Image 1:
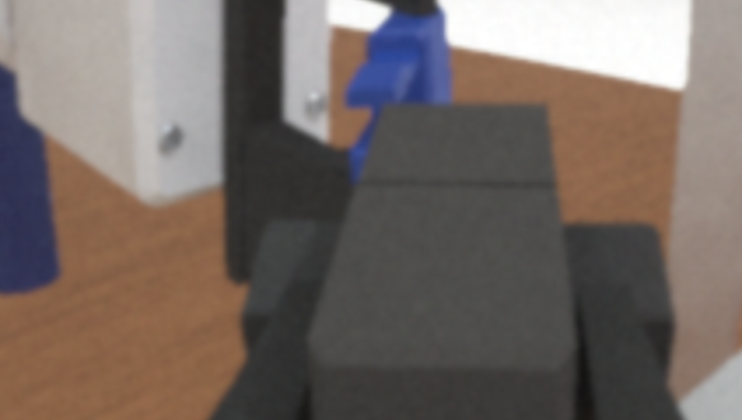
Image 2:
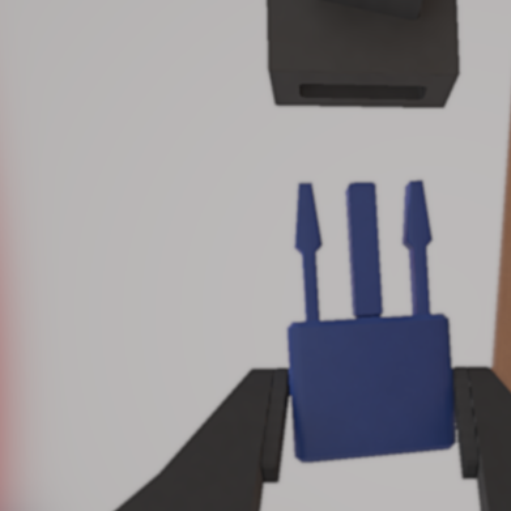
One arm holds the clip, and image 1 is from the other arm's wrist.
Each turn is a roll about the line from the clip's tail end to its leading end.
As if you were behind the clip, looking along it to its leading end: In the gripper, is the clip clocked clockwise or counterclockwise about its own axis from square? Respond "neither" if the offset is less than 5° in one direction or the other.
Clockwise
